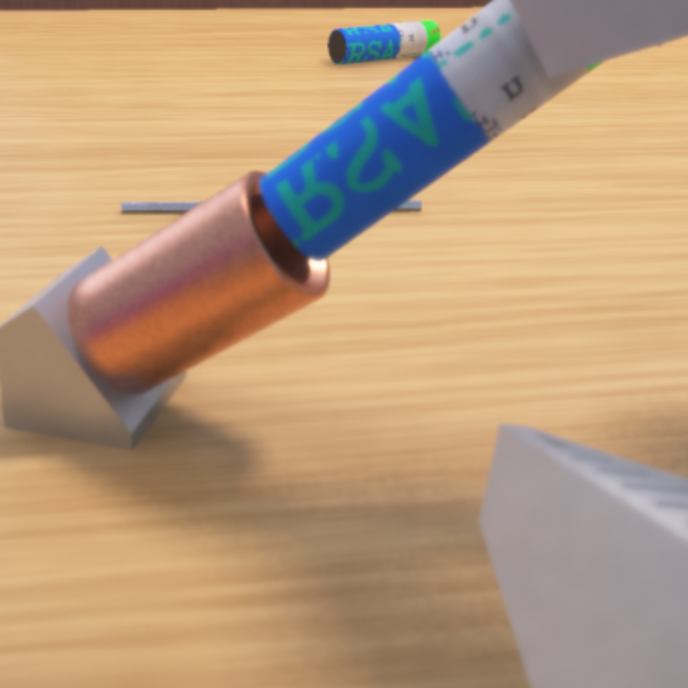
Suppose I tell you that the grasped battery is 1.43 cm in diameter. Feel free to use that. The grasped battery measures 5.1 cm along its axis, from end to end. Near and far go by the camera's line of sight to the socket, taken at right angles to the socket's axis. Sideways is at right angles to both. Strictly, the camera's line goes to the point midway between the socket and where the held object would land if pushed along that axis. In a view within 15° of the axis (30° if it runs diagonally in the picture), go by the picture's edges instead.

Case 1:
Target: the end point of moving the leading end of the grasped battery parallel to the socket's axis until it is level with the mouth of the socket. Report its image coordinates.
(274, 230)

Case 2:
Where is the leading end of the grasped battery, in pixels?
(289, 221)

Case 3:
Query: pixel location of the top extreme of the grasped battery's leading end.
(259, 179)

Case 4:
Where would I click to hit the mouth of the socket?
(289, 233)

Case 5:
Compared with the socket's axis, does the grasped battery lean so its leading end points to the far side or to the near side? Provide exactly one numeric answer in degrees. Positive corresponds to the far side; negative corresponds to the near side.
-10

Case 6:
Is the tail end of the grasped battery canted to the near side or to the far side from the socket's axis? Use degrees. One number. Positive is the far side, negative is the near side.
10

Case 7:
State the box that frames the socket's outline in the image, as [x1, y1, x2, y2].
[257, 188, 319, 279]

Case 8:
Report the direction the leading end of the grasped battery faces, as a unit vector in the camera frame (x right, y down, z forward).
[-0.78, 0.53, 0.33]

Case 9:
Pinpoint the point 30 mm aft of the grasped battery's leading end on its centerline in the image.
(473, 86)

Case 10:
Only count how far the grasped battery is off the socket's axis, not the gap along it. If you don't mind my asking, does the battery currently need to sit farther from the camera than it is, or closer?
farther

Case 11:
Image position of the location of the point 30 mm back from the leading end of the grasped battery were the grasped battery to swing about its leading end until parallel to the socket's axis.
(481, 107)

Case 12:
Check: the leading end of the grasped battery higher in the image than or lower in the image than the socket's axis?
higher

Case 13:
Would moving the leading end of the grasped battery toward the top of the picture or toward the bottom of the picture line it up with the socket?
down

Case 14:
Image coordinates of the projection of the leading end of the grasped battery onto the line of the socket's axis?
(303, 225)

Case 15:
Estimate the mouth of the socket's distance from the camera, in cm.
13.9 cm

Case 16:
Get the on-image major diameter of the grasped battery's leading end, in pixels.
103 px

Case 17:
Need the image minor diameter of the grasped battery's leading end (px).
23 px

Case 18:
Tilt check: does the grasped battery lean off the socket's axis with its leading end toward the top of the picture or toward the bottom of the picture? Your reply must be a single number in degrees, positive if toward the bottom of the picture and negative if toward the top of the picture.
6

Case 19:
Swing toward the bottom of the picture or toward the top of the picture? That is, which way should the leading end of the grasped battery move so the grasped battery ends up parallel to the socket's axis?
up

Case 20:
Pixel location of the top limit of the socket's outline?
(263, 188)
